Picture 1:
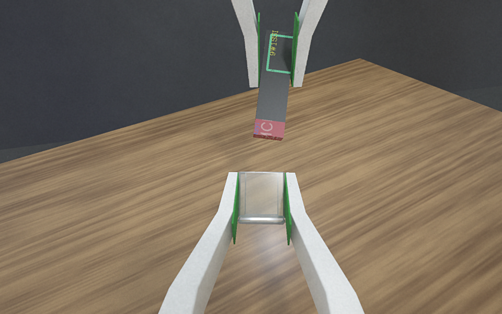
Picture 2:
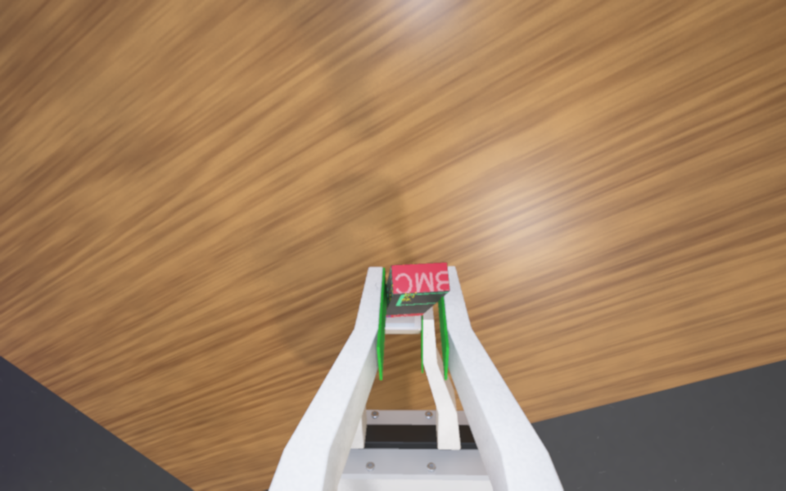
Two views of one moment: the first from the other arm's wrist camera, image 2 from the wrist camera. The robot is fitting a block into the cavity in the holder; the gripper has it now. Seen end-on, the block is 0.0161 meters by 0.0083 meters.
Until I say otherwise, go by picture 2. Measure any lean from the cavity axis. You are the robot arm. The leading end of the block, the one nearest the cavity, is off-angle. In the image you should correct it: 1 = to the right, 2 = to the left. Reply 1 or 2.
1
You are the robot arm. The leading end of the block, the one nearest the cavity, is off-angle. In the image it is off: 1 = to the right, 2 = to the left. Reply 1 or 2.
2
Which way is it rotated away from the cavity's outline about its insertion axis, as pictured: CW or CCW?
CCW
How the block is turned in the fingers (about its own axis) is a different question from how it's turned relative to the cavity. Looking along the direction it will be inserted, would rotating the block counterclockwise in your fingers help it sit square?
No
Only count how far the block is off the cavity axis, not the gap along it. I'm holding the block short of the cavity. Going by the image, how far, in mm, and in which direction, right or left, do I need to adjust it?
3 mm, left
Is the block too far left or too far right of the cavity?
right
